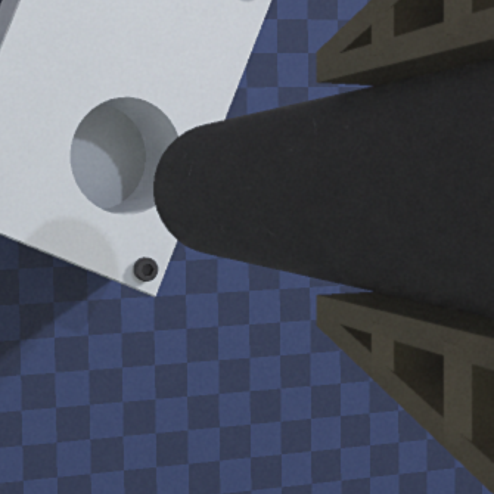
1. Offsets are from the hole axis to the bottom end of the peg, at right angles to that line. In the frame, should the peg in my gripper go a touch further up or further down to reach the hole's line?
up
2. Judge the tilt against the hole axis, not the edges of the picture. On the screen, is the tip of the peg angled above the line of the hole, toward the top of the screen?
No
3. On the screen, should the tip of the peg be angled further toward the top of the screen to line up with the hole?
Yes
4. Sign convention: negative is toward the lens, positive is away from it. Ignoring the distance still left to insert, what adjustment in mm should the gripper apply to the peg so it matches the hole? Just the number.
-1
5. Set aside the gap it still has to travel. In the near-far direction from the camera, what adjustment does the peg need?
Move it nearer the camera.
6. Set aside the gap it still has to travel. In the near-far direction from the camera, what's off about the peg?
It's too far from the camera.
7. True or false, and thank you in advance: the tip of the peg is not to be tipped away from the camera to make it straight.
True
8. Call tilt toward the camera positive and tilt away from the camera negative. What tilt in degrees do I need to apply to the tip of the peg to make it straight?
+6°
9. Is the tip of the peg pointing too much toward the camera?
No
